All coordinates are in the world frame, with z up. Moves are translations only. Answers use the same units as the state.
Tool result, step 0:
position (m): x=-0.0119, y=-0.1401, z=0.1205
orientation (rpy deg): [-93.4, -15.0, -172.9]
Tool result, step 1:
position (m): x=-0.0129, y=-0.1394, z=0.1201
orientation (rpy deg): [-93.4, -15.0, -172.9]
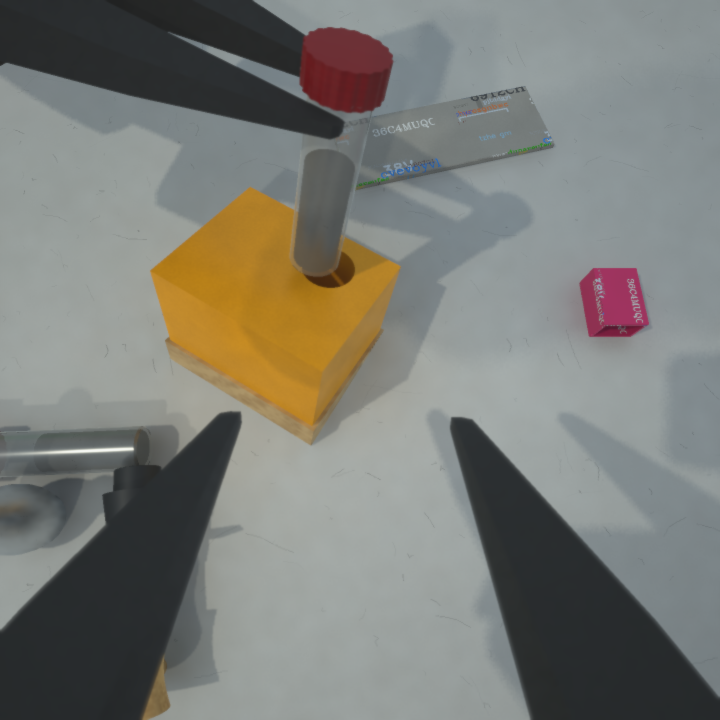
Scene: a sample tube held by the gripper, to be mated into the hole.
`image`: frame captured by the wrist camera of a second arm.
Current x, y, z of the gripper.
x=-0.0129, y=-0.1394, z=0.1201
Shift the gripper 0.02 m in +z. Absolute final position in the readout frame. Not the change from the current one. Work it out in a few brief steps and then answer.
Now at x=-0.0129, y=-0.1394, z=0.1201
Move by x=0.0000, y=0.0000, z=0.0200
x: -0.0129 + 0.0000 = -0.0129
y: -0.1394 + 0.0000 = -0.1394
z: 0.1201 + 0.0200 = 0.1401
Answer: x=-0.0129, y=-0.1394, z=0.1401
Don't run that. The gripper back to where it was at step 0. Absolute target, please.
x=-0.0119, y=-0.1401, z=0.1205
